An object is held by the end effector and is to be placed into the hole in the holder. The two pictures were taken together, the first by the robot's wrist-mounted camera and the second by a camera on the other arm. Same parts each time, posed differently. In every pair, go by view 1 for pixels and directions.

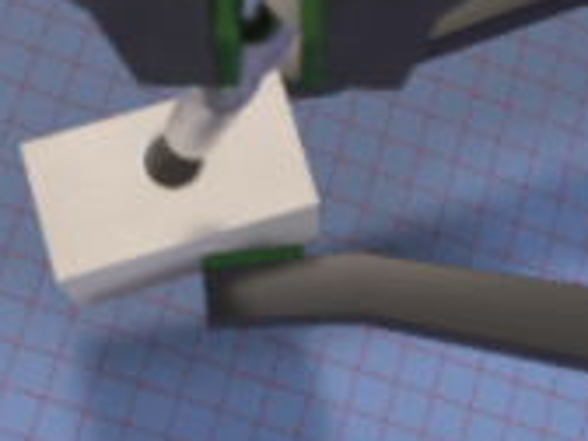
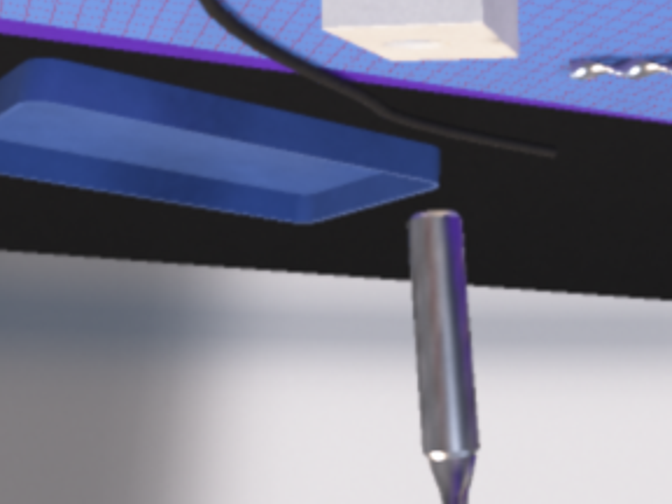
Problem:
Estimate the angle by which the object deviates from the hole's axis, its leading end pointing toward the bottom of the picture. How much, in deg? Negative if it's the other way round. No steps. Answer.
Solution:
-3

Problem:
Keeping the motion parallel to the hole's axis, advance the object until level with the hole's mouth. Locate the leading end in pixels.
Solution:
[203, 171]

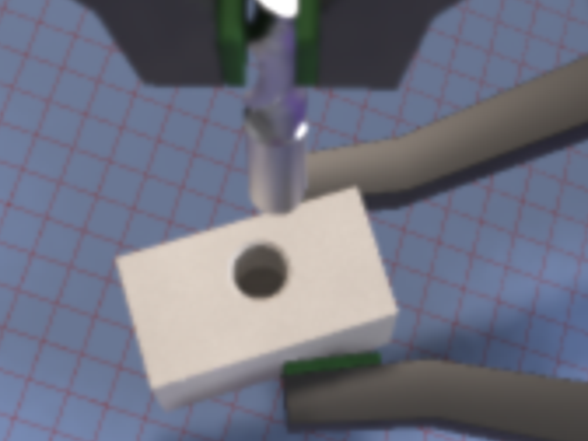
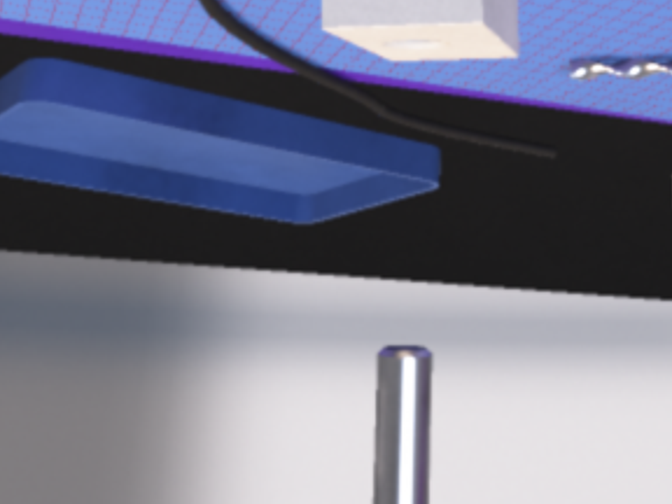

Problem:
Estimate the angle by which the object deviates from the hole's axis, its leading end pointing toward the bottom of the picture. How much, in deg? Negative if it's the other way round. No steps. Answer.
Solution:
2

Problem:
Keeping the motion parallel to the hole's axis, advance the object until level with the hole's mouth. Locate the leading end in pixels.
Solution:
[281, 259]
